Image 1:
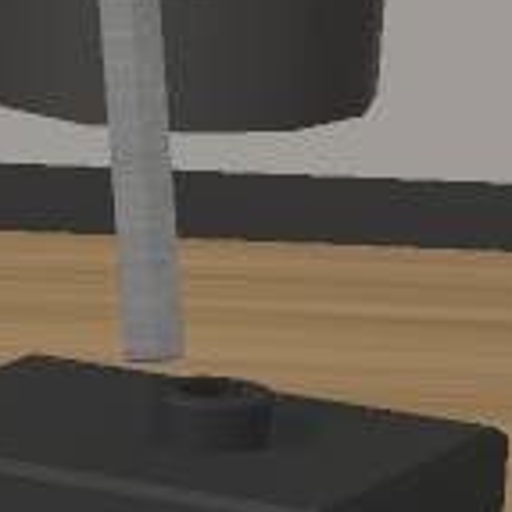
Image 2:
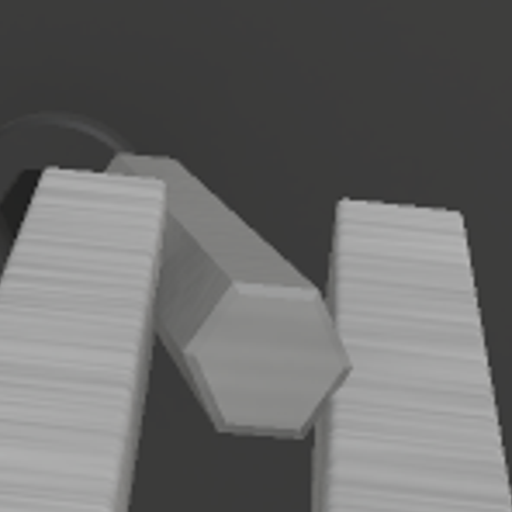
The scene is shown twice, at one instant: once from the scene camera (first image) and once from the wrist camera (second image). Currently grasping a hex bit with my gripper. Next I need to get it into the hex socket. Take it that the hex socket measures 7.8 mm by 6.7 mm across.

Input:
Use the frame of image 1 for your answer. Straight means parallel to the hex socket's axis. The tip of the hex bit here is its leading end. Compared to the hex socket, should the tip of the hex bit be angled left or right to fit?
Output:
Left.
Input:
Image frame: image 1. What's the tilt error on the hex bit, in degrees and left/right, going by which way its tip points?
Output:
7° right
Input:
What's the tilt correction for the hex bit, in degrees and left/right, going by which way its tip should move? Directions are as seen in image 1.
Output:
7° left
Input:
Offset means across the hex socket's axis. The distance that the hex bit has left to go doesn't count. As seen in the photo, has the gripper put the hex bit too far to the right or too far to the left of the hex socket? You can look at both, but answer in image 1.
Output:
It has put it too far to the left.
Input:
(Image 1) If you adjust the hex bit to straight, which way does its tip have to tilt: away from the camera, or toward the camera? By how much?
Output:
Away from the camera, 3 degrees
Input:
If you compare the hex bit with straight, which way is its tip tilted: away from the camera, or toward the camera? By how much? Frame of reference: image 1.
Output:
Toward the camera, 3 degrees
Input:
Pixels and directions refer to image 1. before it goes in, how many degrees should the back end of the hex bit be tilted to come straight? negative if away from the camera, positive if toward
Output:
+3°
